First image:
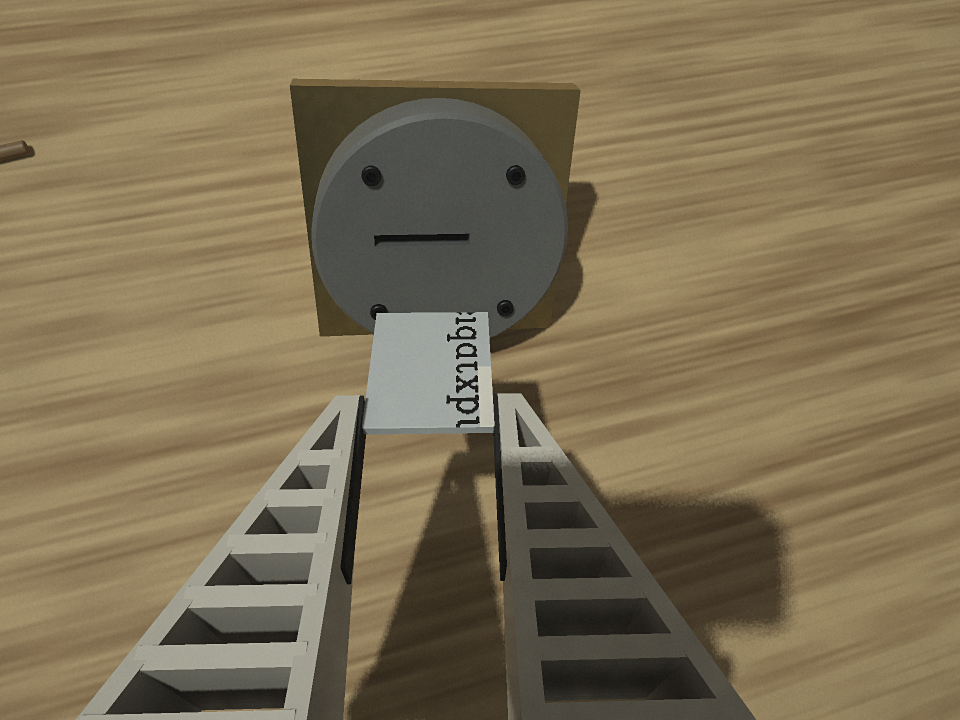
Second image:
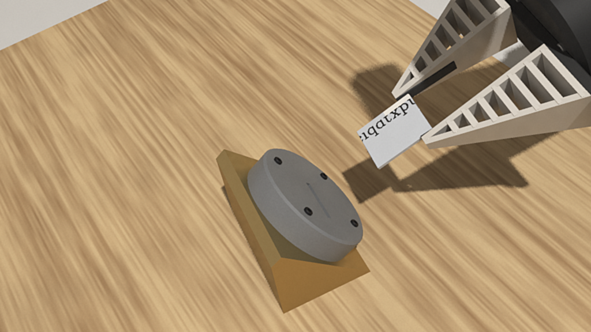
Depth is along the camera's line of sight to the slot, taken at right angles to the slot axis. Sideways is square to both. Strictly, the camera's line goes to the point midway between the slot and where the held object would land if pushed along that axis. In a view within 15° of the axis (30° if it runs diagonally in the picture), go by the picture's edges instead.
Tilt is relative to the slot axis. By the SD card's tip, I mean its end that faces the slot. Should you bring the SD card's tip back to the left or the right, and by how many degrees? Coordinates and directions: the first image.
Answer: The left, 7°

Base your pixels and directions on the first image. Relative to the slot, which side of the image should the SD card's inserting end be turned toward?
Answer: Left

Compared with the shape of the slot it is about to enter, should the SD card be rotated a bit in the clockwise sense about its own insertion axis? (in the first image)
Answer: Yes

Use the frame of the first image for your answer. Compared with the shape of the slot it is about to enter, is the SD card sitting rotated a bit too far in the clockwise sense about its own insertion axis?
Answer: No

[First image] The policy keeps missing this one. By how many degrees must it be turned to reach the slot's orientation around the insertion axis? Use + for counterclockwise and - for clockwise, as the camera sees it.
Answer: -3°

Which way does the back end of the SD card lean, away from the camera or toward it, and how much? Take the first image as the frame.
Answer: Away from the camera, 8 degrees.

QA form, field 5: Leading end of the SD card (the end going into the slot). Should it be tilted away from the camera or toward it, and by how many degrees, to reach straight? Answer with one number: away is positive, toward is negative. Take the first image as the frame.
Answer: 8°
